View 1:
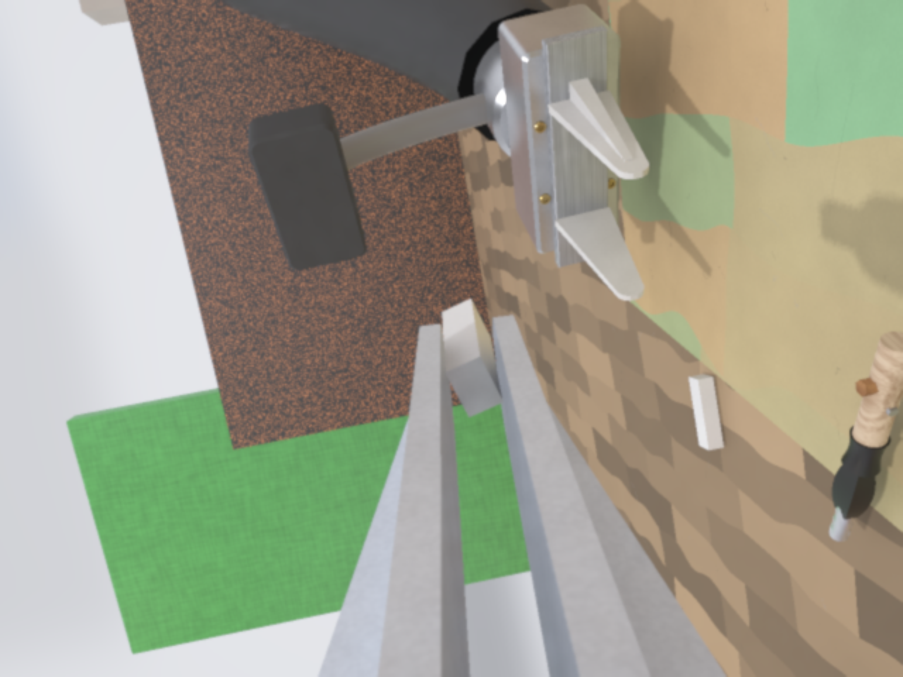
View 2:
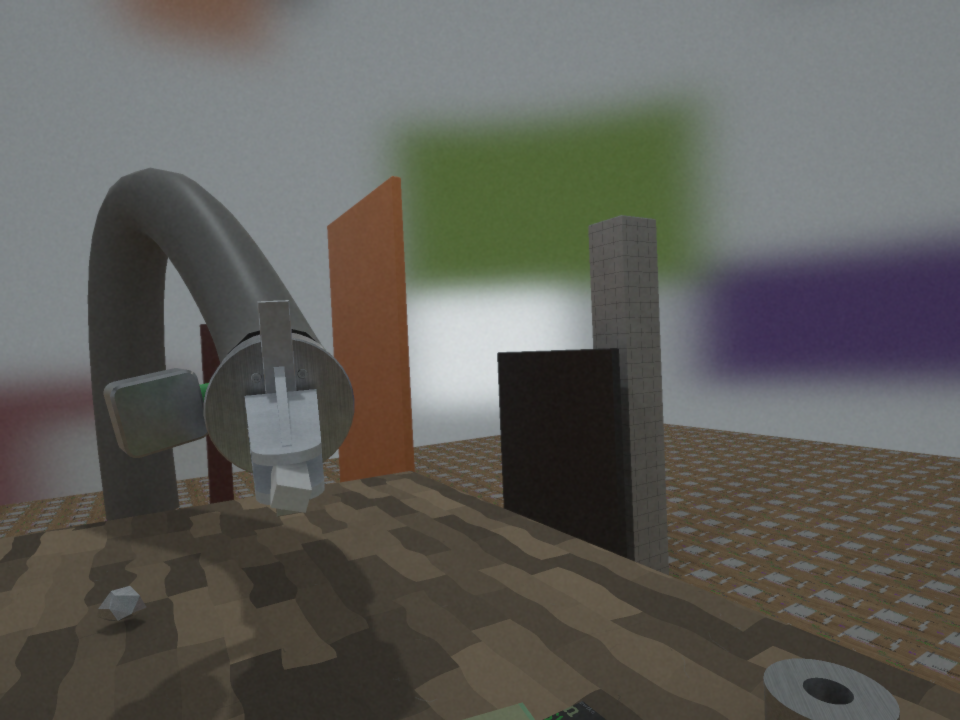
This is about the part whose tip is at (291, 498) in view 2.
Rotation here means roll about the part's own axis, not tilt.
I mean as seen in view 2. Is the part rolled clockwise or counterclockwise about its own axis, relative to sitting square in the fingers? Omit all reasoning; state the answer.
clockwise
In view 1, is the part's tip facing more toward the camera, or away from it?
away
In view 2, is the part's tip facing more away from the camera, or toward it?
toward
